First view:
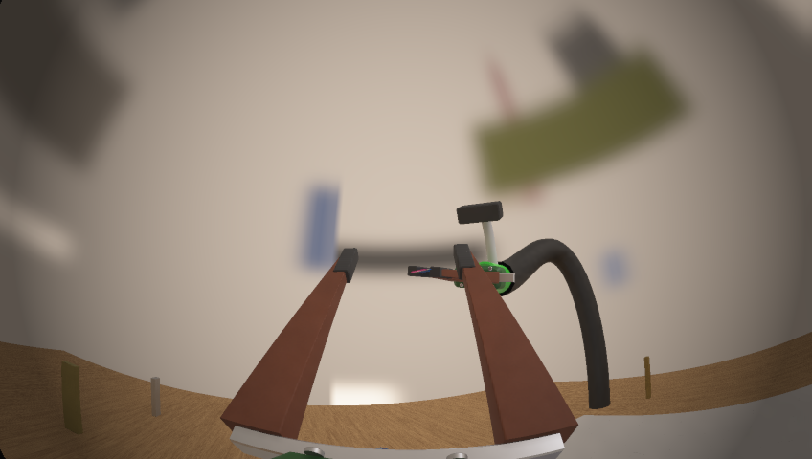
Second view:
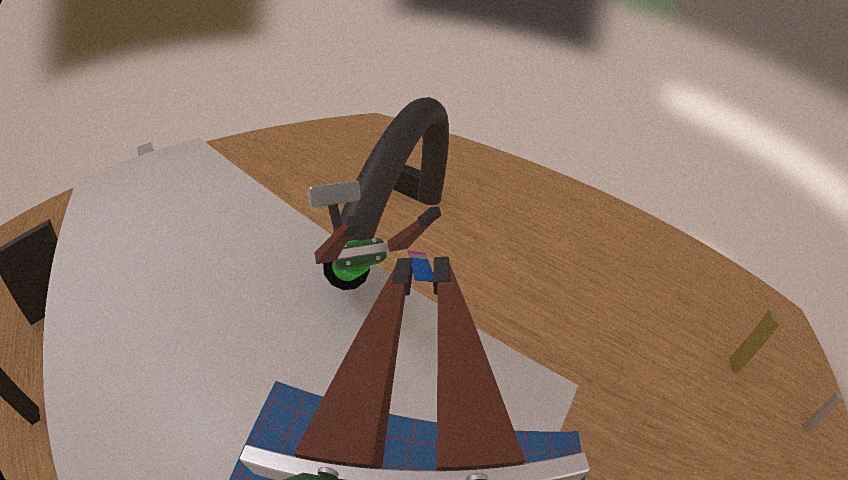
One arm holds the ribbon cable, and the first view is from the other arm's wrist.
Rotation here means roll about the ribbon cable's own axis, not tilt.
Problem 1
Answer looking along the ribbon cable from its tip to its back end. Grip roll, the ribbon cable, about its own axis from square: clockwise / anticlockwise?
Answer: anticlockwise
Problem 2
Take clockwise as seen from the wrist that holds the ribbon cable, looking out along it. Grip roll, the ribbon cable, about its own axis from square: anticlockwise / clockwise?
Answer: clockwise
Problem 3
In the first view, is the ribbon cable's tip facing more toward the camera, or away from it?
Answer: toward
